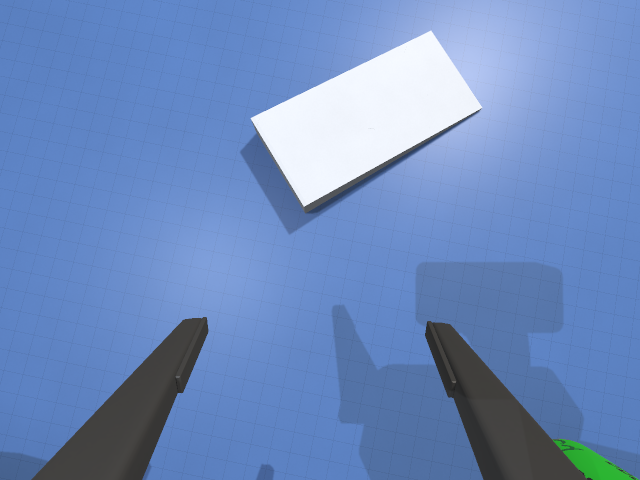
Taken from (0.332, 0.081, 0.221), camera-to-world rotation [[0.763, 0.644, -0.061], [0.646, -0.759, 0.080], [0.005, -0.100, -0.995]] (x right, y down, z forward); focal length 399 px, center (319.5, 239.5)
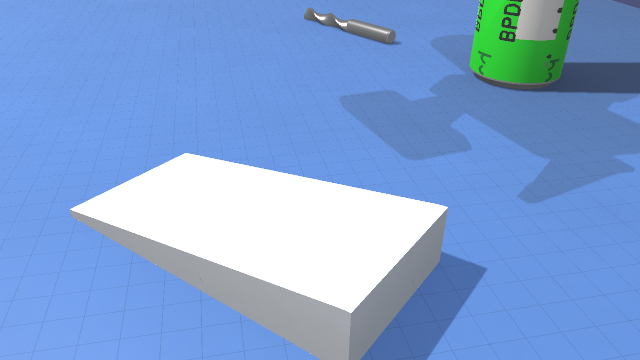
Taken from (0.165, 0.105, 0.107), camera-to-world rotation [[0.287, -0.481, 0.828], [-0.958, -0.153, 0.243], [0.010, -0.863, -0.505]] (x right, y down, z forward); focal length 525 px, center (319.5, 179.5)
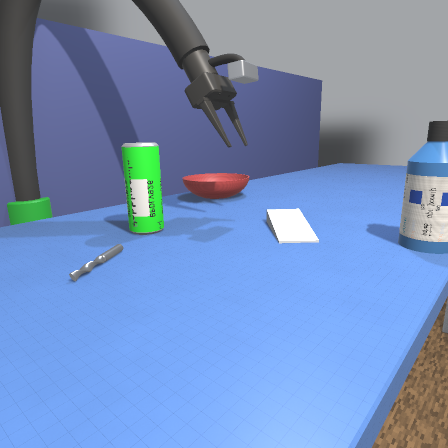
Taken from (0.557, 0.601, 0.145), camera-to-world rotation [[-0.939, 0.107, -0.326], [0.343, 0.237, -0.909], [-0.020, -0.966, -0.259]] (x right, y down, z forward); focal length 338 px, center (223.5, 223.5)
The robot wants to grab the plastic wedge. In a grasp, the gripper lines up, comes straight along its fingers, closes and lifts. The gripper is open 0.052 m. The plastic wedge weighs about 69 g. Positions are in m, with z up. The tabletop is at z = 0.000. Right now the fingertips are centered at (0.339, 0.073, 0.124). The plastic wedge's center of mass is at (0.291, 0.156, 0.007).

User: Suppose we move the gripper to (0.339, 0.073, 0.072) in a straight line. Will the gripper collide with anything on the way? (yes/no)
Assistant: no
